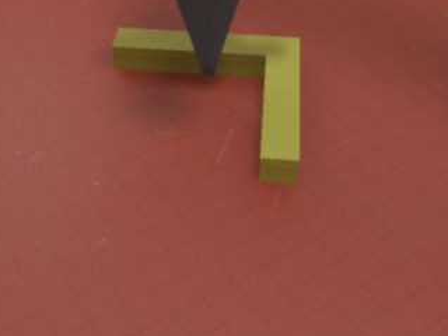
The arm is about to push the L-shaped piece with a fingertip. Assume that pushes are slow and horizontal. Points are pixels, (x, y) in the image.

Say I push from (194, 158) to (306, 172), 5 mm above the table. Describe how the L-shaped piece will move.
It slides, and turns counterclockwise by about 20° (seen from above).
